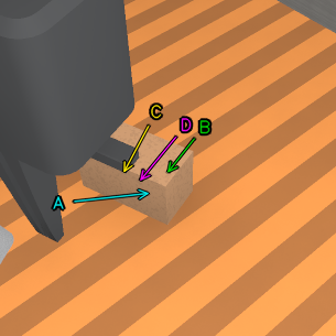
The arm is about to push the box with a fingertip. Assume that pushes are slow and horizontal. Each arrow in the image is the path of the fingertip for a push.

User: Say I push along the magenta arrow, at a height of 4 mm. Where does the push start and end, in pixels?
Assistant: From (176, 136) to (141, 179)

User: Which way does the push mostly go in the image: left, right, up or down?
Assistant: down

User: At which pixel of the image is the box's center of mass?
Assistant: (135, 169)

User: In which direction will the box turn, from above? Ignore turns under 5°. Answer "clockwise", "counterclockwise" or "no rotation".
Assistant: no rotation
